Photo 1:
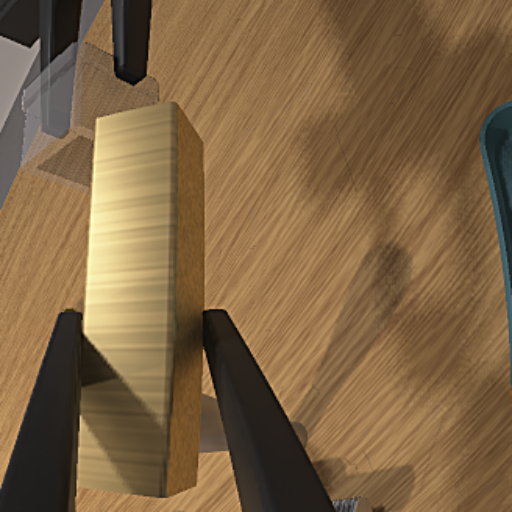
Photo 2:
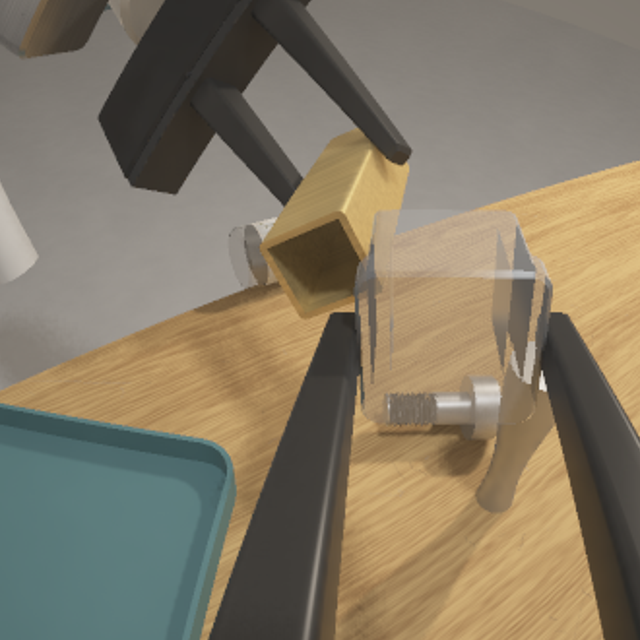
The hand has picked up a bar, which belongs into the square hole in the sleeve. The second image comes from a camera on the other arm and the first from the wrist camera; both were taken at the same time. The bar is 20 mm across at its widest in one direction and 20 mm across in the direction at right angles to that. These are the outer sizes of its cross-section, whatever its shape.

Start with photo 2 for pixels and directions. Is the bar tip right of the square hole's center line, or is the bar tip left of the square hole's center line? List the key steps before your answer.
Tip at (320, 267), square hole at (443, 273)
Gap along the axis ≈ 2.4 mm
Pushed straight in, it lands at (319, 273)
Its miss has a component of 124.6 px left
Scale that way ≈ 4.98 px/mm
Offset = 124.6 / 4.98 = 25.0 mm
So: left
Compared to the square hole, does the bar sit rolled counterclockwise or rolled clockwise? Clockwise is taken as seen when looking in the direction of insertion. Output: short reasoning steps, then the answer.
Across its tip, its midline runs from (297, 227) to (342, 306)
Matched to the square hole, that would run from (317, 223) to (324, 309)
So it's rolled about 24° clockwise
So: clockwise
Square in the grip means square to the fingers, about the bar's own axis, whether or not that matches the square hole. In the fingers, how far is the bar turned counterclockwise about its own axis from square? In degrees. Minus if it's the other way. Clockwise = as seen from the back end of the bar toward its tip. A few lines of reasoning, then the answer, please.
Across its tip, its midline runs from (297, 227) to (342, 306)
Square in the fingers, that would run from (281, 239) to (359, 295)
So it's rolled about 27° counterclockwise
So: +27
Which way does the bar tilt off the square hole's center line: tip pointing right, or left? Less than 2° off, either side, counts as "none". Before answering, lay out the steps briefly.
Tip at (320, 267)
50 mm back along its center line: (356, 185)
If it were straight, that would be at (343, 185)
The difference has a component of 12.7 px right
At about 3.61 px/mm, that's 12.7 / 3.61 = 3.5 mm
Its back end leans asin(3.5 / 50) = 4° that way, so its tip points left
So: left
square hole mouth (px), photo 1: (87, 164)
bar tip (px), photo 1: (151, 131)
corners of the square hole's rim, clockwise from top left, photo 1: (35, 168), (79, 135), (141, 162), (95, 189)
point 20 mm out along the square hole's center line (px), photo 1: (86, 230)
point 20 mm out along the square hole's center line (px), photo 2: (439, 233)
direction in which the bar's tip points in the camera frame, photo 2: [-0.07, 0.59, -0.80]
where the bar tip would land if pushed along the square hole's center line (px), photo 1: (150, 123)
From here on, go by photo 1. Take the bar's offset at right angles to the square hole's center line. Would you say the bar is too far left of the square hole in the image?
No
